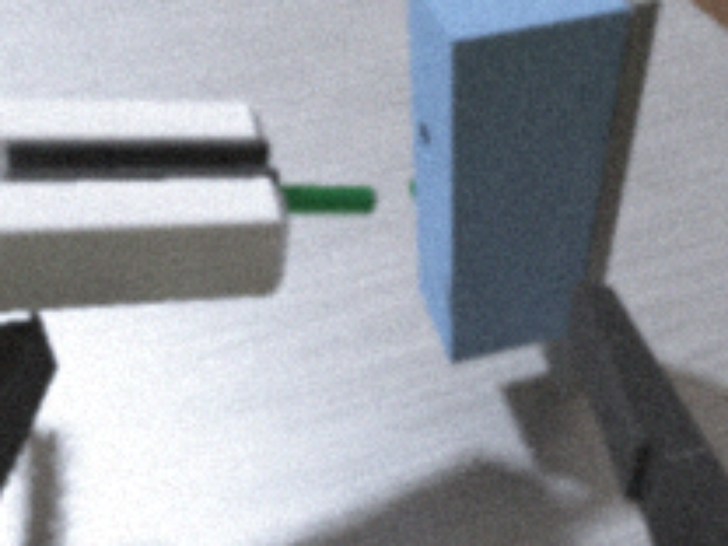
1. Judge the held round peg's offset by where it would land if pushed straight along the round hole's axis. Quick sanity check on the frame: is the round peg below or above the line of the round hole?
Below

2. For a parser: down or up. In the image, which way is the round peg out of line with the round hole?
down

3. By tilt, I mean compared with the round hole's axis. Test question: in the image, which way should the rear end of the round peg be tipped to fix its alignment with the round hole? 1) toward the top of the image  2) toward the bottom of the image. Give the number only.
2
